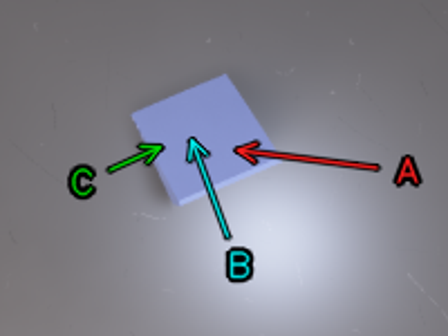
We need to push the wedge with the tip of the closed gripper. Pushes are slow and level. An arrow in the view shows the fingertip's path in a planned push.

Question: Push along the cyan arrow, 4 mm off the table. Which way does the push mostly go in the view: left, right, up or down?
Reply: up

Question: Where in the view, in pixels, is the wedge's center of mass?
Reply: (208, 149)

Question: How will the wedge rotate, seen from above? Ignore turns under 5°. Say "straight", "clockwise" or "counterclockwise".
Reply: clockwise
